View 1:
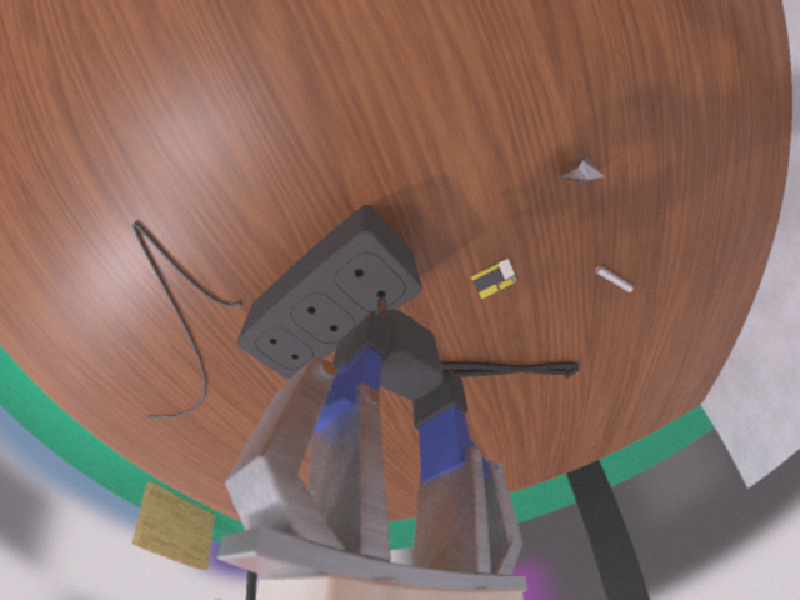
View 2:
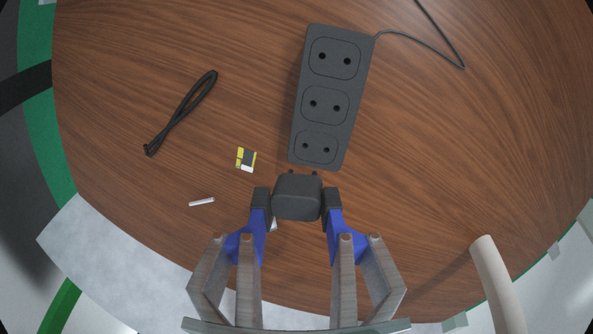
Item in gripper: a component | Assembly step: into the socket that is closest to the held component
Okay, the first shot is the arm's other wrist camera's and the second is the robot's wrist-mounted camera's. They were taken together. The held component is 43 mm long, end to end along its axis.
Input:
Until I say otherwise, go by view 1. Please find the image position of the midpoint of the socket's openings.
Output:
(370, 284)
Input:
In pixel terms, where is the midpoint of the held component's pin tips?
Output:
(396, 310)
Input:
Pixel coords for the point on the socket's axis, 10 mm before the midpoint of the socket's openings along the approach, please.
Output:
(371, 294)
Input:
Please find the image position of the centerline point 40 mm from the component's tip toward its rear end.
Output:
(404, 372)
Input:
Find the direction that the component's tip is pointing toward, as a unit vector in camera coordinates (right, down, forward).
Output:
[-0.10, -0.62, 0.78]
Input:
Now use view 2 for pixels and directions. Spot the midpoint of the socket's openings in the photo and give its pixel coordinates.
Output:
(315, 148)
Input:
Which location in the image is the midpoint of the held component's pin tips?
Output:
(302, 171)
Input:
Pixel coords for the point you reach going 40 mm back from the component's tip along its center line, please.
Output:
(295, 206)
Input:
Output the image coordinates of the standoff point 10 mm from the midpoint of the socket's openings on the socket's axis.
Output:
(315, 153)
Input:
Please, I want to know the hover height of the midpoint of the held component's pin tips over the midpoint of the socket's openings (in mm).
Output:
25.0 mm
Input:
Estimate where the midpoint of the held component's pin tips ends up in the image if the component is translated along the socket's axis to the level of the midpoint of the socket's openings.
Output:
(305, 156)
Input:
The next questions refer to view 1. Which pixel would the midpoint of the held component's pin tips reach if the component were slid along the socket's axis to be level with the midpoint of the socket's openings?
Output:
(392, 282)
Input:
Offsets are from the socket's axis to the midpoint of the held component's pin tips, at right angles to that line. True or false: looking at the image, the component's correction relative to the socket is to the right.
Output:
False
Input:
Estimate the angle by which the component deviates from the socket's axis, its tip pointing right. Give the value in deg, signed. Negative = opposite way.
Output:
0
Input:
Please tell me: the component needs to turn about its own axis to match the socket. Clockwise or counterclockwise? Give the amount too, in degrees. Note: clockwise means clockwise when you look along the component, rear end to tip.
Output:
clockwise, 9°
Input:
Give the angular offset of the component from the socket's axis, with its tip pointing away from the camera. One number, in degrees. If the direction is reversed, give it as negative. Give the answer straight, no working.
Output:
0
